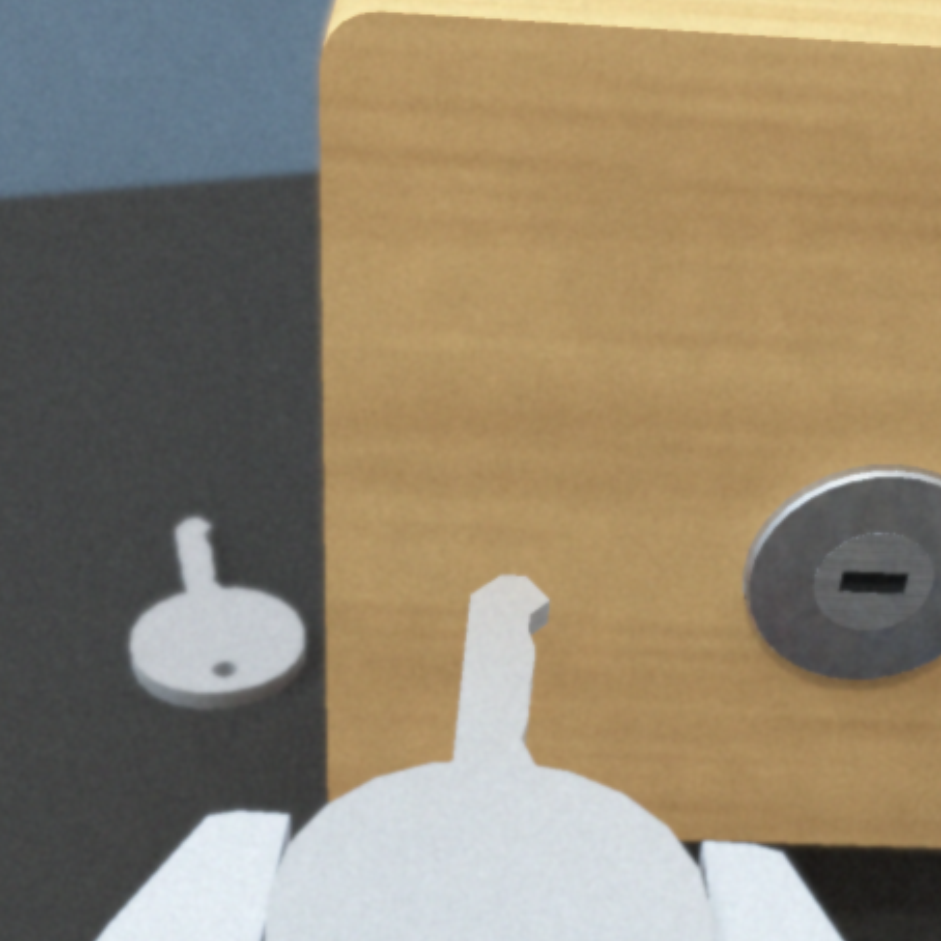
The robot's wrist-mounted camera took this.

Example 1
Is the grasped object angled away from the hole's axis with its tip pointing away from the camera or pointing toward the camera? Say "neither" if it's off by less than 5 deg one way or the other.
neither
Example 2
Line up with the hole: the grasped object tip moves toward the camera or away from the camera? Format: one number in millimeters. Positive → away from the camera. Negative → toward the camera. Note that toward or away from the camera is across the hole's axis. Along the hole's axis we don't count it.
30.2
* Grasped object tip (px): [513, 586]
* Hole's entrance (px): [873, 582]
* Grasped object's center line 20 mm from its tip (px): [502, 753]
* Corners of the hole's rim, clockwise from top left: [842, 570], [909, 573], [904, 594], [838, 591]
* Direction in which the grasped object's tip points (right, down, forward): [0.02, -0.57, 0.82]
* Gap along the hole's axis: 31.2 mm
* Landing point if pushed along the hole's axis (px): [510, 397]
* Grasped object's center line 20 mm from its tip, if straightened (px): [516, 753]
